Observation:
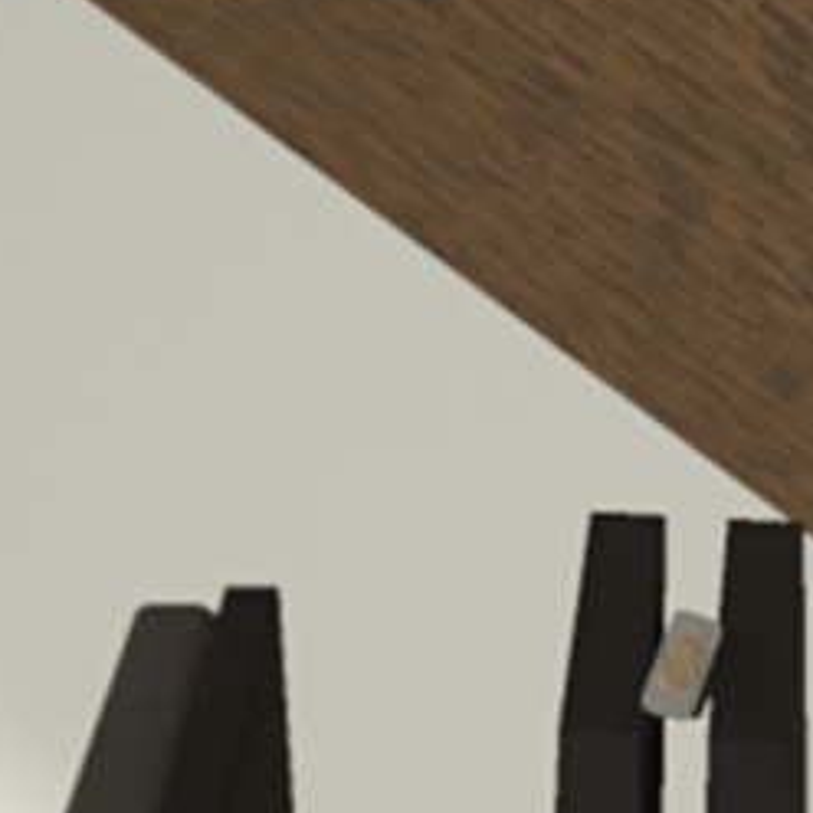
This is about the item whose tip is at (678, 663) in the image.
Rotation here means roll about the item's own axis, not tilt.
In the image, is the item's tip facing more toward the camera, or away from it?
Toward

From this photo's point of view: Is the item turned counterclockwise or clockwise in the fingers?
Clockwise

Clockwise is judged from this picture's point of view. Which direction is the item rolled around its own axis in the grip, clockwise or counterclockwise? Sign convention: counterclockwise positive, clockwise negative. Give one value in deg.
-17

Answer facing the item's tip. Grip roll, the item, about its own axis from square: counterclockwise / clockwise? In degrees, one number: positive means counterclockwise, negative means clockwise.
-17

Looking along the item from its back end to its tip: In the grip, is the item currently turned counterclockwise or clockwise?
Counterclockwise
